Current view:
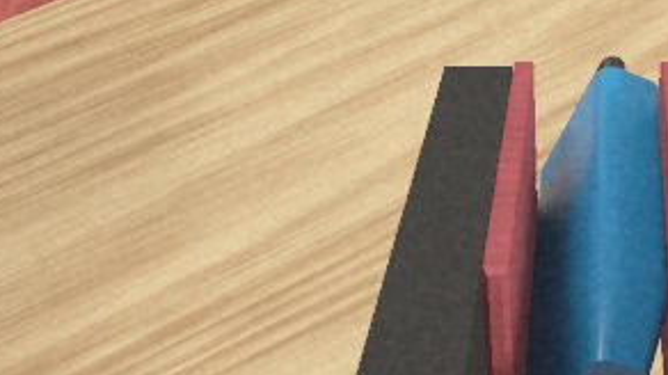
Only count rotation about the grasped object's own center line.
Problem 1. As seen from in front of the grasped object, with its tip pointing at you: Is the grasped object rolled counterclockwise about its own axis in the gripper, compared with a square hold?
Yes
